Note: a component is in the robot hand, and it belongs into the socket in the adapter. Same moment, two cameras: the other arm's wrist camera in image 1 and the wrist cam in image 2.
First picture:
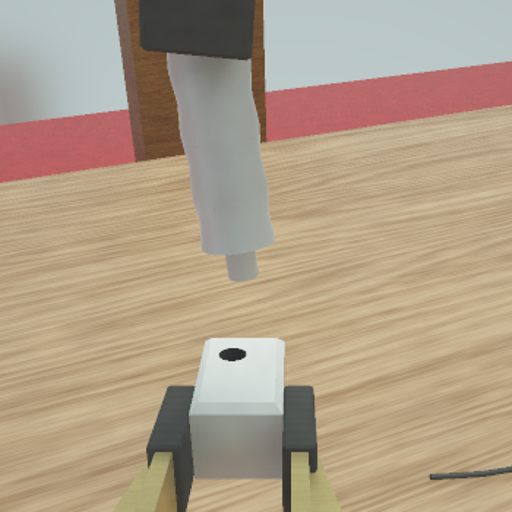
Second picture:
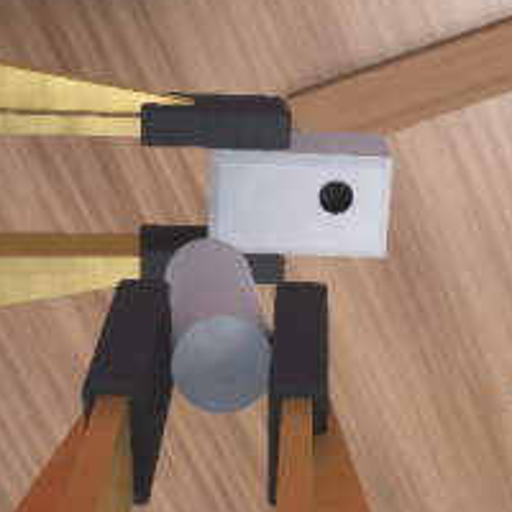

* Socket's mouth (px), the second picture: [335, 197]
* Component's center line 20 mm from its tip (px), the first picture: [222, 147]
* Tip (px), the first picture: [243, 276]
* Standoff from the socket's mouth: 24.5 mm
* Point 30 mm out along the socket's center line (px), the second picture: [350, 261]
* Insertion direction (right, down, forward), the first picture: [0.00, 0.85, 0.52]
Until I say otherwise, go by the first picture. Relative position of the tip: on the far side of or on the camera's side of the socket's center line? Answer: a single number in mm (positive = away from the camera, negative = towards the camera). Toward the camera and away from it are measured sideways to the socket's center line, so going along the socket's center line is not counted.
-19.7
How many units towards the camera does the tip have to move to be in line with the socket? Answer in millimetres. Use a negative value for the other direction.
-19.7
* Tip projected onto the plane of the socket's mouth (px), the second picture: [211, 218]
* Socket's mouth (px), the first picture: [232, 354]
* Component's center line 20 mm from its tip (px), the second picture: [213, 308]
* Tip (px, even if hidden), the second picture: [206, 271]
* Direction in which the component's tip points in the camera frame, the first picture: [0.12, 0.88, 0.46]
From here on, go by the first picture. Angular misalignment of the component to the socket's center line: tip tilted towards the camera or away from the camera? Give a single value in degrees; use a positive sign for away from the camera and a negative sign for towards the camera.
-4
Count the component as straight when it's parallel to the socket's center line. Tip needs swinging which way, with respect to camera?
Away from the camera.
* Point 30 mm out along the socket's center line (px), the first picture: [225, 206]
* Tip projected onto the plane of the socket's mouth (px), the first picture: [248, 405]
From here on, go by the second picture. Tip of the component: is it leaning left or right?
Left.
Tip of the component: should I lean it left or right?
Right.
